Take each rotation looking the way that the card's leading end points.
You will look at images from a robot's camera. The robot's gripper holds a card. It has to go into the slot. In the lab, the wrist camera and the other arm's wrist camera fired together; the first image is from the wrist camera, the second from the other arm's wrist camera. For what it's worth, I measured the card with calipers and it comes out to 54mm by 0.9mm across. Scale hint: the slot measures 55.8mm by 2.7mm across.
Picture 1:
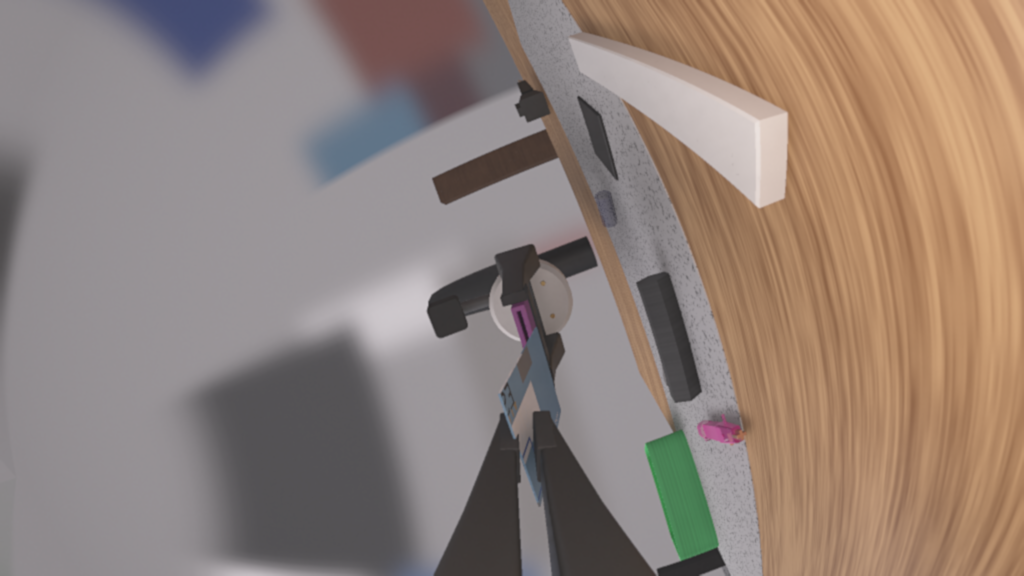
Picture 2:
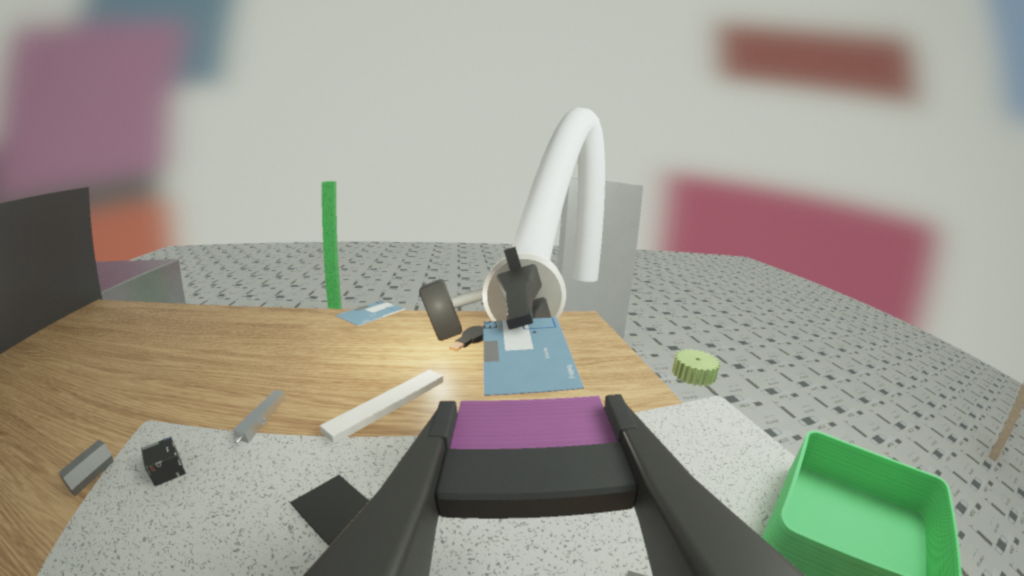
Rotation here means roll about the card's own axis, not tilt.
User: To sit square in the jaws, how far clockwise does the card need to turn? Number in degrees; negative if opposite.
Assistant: +15
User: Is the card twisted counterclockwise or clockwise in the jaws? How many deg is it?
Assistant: 15° counterclockwise
